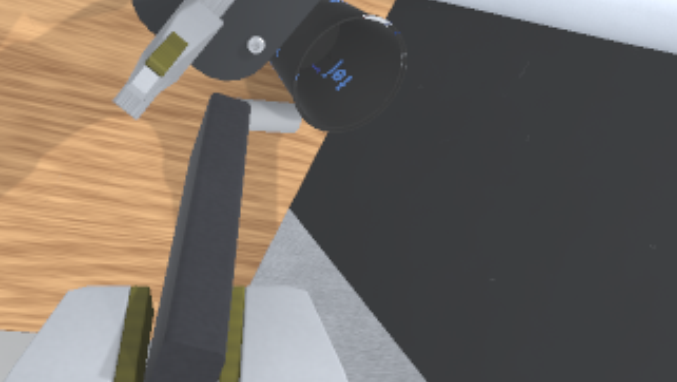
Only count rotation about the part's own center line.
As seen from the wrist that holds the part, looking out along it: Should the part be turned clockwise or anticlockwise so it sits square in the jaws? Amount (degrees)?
19° anticlockwise
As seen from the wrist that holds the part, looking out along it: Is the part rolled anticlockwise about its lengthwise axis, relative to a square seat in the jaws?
no
